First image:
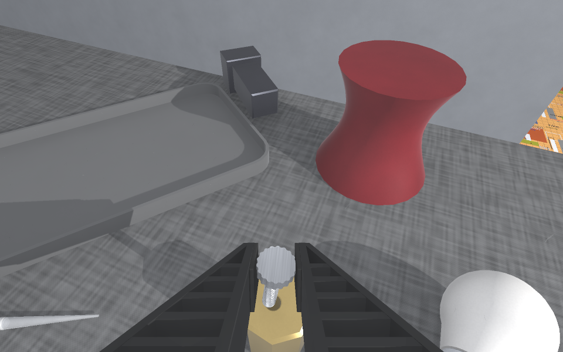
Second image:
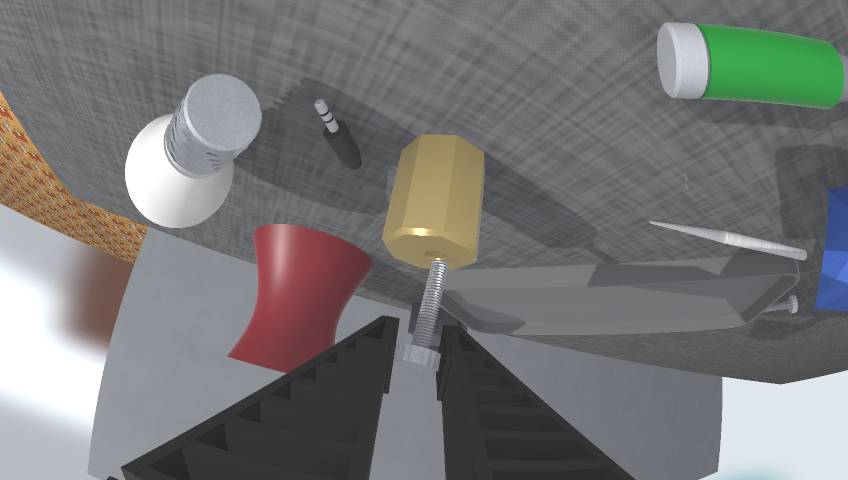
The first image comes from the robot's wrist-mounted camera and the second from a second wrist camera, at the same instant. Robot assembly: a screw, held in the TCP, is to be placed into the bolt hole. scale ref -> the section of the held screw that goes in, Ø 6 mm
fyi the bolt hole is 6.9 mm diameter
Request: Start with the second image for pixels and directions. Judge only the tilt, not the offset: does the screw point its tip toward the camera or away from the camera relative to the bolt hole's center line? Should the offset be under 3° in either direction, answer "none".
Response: none
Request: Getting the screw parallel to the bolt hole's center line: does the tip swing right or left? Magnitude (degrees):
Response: 5° left
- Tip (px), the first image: (268, 300)
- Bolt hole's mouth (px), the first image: (273, 302)
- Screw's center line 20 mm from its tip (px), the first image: (273, 280)
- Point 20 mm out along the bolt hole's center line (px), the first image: (273, 282)
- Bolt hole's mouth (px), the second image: (435, 255)
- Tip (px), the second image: (440, 264)
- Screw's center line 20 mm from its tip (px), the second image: (426, 322)
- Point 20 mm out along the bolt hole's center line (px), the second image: (427, 313)
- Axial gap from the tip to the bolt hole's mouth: 3 mm
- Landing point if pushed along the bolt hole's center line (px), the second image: (441, 255)
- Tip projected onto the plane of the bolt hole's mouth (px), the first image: (268, 303)
